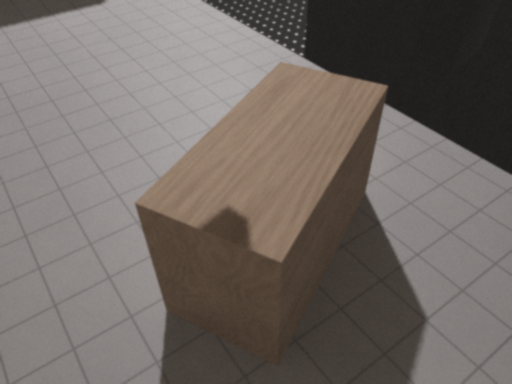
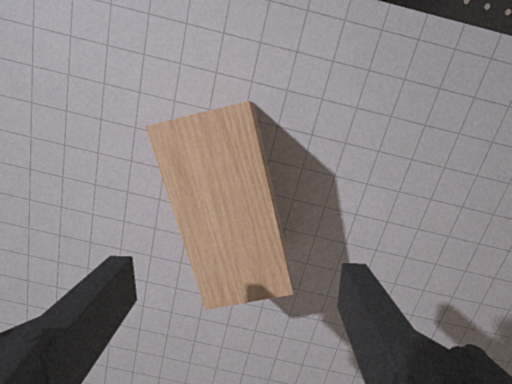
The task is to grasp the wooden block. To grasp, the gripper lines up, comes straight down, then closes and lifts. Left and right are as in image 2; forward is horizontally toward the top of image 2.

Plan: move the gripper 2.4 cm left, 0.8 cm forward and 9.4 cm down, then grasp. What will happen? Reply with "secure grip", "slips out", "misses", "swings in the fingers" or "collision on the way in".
collision on the way in

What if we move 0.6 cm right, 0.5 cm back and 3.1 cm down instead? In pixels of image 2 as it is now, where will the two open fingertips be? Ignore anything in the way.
[173, 253] and [336, 258]

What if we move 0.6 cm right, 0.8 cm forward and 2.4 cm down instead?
[167, 236] and [342, 241]

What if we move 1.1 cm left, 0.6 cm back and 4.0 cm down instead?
[147, 247] and [300, 251]

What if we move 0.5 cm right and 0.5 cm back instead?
[148, 289] and [350, 296]

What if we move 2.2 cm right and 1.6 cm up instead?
[176, 305] and [413, 314]

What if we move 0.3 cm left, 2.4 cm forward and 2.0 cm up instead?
[91, 248] and [352, 256]
